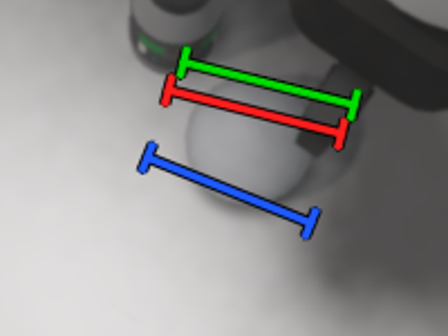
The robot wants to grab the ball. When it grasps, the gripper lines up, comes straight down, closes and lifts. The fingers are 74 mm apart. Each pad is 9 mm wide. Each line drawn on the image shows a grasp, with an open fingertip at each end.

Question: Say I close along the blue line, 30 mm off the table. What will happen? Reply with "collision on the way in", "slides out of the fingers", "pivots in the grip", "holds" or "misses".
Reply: slides out of the fingers
